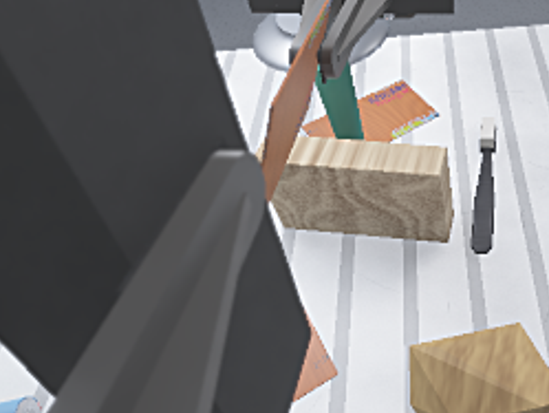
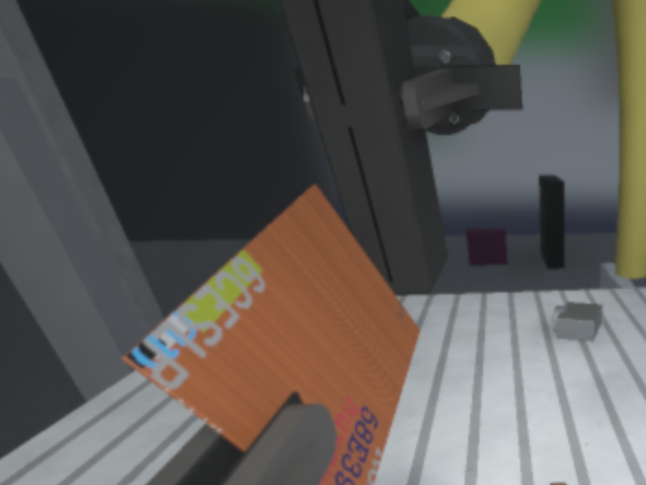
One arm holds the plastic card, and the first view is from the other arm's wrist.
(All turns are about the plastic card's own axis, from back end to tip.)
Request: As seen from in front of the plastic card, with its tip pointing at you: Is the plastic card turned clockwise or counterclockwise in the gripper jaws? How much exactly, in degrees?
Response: 20.2 degrees clockwise
